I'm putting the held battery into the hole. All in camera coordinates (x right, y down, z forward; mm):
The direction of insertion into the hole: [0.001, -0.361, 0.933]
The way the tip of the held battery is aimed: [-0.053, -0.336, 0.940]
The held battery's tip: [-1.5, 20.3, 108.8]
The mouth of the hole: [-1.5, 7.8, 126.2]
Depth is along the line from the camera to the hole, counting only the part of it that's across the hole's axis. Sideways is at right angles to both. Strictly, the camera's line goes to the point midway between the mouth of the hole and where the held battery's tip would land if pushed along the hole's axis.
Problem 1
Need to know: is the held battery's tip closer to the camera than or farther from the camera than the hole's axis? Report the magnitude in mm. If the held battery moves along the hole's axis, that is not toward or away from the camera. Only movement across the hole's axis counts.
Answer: farther, 5.3 mm
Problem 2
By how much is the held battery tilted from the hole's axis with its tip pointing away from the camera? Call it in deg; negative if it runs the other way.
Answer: 2
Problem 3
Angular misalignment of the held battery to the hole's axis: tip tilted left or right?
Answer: left
